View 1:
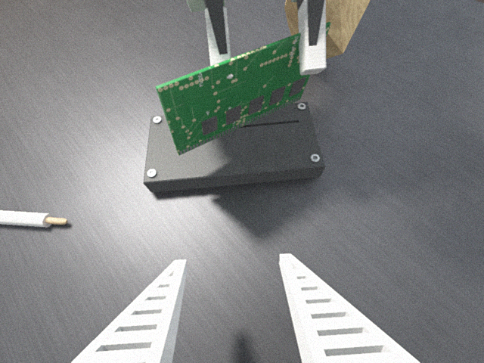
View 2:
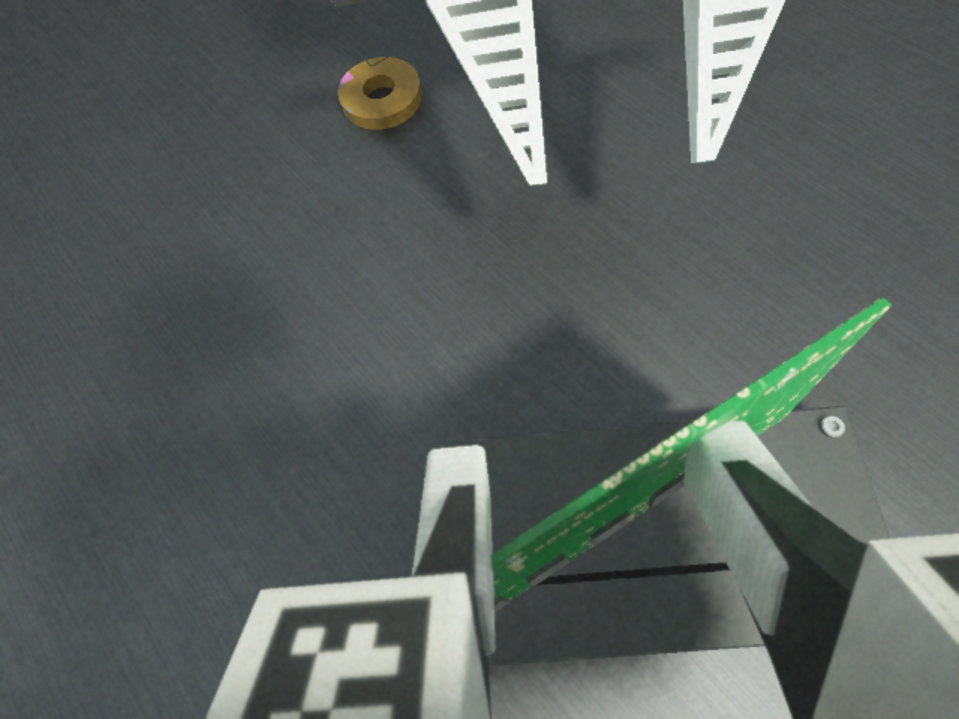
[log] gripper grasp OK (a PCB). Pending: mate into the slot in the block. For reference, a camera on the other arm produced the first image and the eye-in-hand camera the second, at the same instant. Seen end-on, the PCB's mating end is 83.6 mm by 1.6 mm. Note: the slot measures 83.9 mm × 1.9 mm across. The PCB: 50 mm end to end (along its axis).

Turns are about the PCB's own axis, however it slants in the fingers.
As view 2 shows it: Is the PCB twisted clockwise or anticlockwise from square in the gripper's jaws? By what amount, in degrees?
26° anticlockwise
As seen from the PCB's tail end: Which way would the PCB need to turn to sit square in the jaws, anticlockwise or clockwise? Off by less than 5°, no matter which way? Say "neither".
clockwise
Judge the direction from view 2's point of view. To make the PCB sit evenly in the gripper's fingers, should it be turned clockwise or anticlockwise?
clockwise
